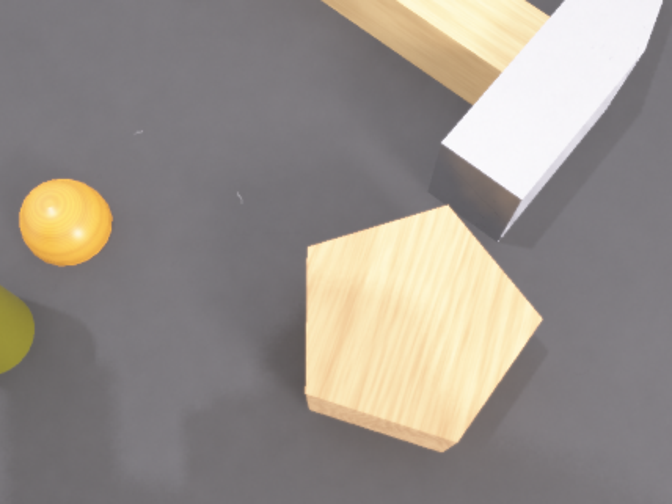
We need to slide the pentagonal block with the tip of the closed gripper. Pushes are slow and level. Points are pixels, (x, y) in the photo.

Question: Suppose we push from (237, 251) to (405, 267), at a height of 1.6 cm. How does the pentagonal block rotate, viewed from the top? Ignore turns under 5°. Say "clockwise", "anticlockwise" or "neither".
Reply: clockwise
